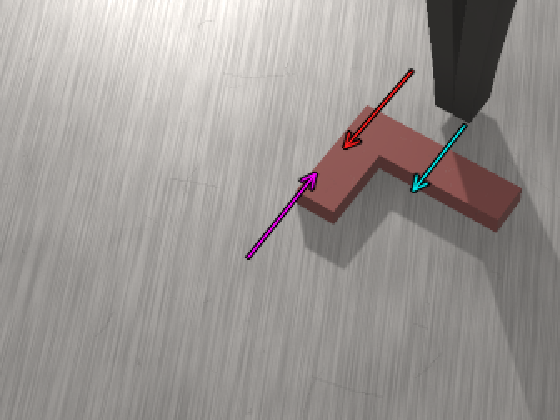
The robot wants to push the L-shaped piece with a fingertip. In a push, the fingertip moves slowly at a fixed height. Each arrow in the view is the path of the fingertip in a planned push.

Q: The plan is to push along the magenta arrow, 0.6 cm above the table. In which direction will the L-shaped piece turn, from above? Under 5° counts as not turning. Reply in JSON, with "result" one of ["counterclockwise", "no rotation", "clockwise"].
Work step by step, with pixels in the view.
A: The push goes from (248, 257) to (315, 174).
In the view, it goes mostly up.
The center of mass is at (402, 171).
The push's line passes left of the center of mass.
Pushing up, left of the center of mass, turns it clockwise.
Answer: {"result": "clockwise"}
